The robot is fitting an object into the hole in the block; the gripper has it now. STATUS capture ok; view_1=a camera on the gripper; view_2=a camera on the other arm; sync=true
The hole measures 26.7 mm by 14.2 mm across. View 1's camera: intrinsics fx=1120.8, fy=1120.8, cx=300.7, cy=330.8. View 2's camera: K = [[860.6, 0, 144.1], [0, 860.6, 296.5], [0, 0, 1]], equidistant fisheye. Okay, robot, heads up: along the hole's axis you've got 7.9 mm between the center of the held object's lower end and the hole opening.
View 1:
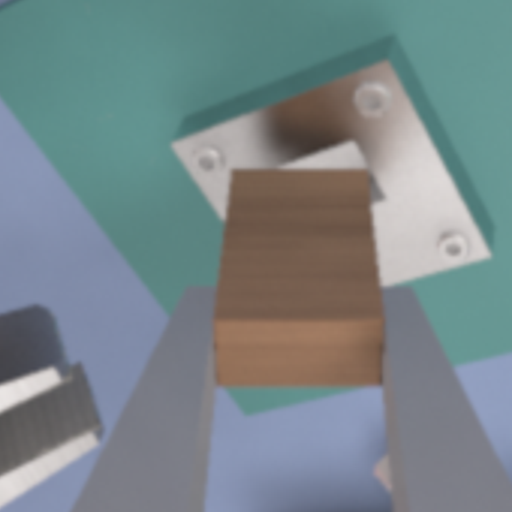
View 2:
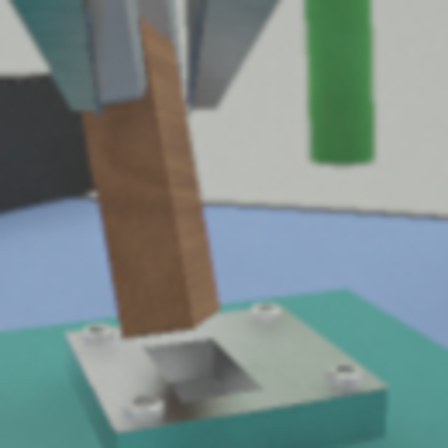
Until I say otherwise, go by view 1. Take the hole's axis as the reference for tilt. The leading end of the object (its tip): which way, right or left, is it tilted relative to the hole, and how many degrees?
Left, 8°

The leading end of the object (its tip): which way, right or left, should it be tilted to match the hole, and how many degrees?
Right, 8°

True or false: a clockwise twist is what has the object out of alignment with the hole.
True

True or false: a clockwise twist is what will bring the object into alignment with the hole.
False

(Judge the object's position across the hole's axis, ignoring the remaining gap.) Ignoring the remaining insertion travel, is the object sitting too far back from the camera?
No.

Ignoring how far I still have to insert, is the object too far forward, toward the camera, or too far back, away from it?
It's too far forward.

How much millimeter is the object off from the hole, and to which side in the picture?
1.4 mm to the left

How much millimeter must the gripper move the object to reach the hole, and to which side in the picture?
1.4 mm to the right

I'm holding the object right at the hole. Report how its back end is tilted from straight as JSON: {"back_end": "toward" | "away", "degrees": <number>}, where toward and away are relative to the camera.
{"back_end": "toward", "degrees": 13}

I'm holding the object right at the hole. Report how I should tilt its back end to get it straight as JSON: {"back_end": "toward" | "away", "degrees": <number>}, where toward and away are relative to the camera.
{"back_end": "away", "degrees": 13}

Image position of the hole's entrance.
(309, 191)

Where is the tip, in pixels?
(299, 198)

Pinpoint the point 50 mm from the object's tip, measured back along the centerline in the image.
(299, 350)

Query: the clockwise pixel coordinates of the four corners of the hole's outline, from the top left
(233, 183), (353, 140), (387, 199), (269, 237)

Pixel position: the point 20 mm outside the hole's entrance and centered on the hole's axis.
(288, 257)

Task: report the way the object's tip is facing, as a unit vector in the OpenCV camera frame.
[0.00, -0.55, 0.84]

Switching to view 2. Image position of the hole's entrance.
(199, 367)

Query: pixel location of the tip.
(174, 324)

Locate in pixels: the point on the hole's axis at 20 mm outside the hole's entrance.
(196, 257)

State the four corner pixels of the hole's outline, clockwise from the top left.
(141, 347), (213, 337), (264, 389), (183, 402)

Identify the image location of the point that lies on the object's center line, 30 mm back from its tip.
(145, 154)

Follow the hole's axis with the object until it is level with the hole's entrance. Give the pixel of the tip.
(176, 366)

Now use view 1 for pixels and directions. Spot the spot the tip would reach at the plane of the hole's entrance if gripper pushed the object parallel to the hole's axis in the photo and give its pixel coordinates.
(307, 173)
